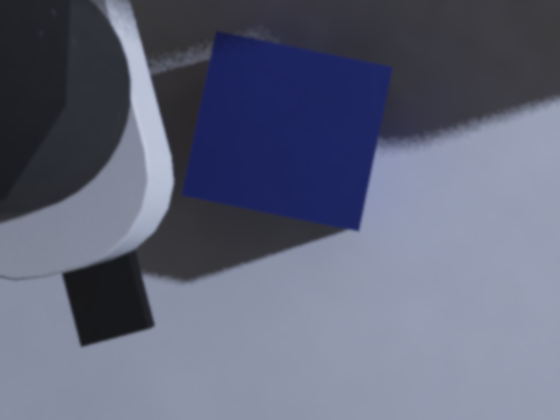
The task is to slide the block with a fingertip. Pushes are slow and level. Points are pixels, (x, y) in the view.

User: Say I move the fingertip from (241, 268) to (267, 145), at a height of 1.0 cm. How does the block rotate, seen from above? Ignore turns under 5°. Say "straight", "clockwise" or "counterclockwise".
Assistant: clockwise
